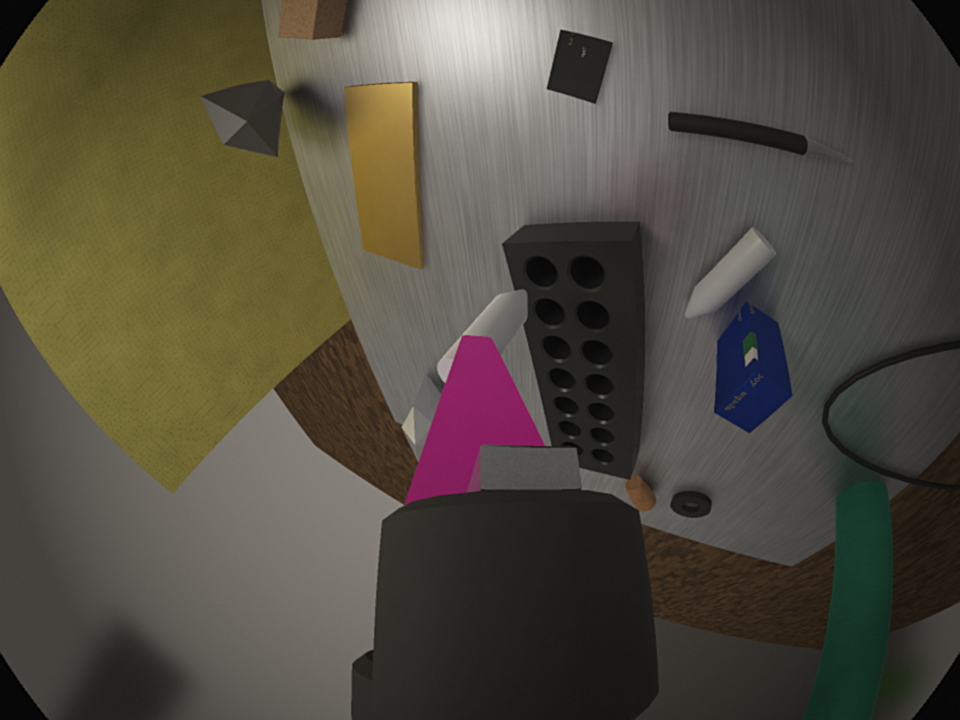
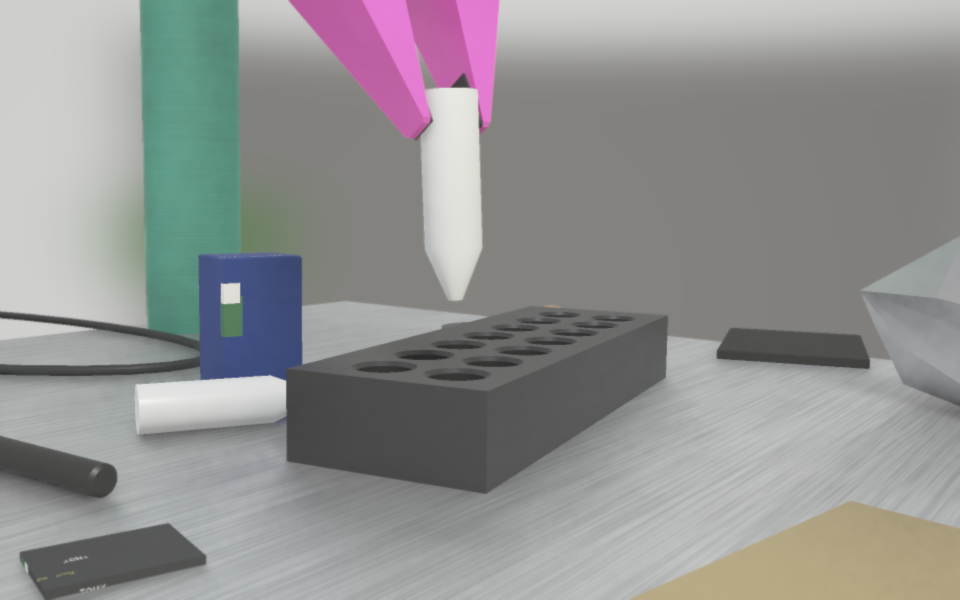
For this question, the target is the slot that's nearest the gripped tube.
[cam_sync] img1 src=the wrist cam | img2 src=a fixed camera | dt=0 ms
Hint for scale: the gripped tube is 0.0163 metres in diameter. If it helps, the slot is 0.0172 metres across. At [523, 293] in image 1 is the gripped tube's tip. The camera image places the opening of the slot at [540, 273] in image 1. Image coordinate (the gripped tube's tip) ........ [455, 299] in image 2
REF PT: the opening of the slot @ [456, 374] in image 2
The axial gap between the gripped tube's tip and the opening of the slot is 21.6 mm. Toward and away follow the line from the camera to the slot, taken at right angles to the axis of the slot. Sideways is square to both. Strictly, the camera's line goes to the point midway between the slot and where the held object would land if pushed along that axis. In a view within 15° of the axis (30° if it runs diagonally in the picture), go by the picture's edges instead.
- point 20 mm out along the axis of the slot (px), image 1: [524, 292]
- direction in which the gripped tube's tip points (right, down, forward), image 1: [0.47, -0.62, 0.63]
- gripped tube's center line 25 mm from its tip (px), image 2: [452, 211]
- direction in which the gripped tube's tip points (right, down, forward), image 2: [0.03, 0.99, 0.10]
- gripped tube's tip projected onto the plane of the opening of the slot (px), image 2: [454, 374]
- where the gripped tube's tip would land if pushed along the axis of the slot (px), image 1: [540, 272]
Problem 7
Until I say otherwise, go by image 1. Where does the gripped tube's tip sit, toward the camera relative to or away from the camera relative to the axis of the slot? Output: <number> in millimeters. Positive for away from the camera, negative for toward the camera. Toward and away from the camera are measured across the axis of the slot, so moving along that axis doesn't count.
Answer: -0.8
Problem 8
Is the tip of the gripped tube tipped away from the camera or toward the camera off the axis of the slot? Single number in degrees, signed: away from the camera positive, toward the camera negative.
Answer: 2
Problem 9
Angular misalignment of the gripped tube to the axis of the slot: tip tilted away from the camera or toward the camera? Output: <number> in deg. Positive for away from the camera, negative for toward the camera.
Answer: 2
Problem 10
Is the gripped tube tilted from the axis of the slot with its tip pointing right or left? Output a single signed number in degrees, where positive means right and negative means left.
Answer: -1
